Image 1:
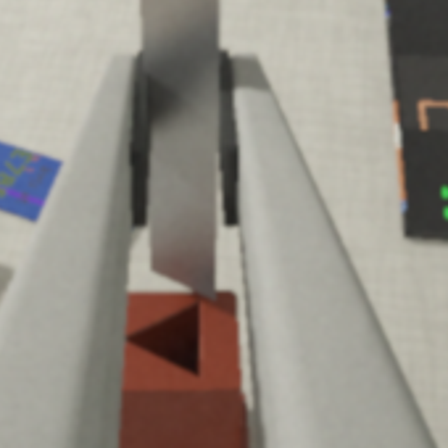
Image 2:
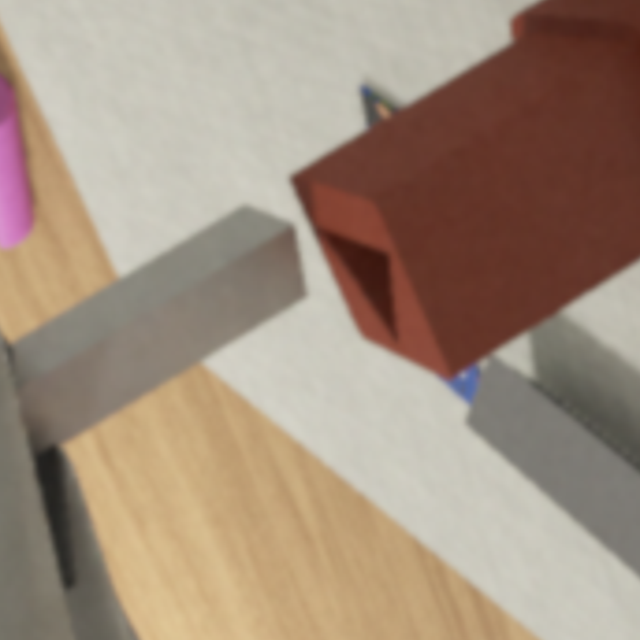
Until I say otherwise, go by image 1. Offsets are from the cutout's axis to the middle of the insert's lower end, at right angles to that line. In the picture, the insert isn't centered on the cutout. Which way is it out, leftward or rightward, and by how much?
Rightward, 2.7 mm
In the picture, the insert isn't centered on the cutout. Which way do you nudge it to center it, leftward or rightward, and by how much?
Leftward, 2.7 mm
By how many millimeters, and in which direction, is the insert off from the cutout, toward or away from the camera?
9.7 mm away from the camera
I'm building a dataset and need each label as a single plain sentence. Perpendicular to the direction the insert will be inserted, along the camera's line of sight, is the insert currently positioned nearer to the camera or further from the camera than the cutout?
It is positioned further from the camera.
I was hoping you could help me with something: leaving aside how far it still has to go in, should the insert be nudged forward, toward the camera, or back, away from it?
forward
